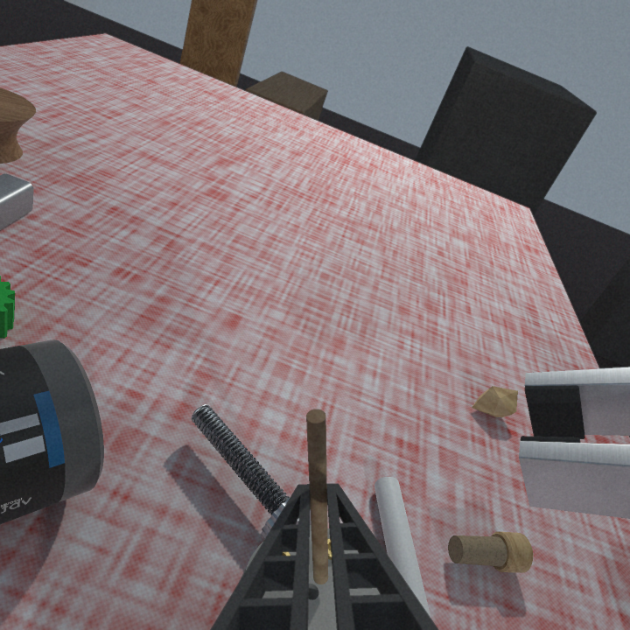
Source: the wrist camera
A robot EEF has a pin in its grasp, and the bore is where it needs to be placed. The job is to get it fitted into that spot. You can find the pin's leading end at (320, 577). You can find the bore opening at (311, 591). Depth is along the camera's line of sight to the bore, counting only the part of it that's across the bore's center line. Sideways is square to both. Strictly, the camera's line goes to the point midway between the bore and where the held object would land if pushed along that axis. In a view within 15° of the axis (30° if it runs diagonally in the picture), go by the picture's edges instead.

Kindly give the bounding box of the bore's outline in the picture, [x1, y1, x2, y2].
[303, 583, 318, 599]

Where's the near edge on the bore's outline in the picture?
(307, 598)

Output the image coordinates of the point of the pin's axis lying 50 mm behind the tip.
(317, 465)

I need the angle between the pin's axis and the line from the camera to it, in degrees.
29°

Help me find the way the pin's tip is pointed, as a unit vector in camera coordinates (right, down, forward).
[0.02, 0.82, 0.57]

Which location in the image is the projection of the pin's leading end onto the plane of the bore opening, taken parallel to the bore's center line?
(317, 582)

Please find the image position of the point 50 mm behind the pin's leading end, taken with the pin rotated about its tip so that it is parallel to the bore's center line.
(388, 472)

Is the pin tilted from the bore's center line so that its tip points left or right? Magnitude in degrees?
right, 17°

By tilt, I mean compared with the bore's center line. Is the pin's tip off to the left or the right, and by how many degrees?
The right, 17°

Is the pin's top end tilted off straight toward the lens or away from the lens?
Toward the lens, 11 degrees.

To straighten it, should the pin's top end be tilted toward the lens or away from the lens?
Away from the lens, 11 degrees.

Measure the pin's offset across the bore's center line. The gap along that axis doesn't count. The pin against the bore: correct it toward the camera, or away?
toward the camera
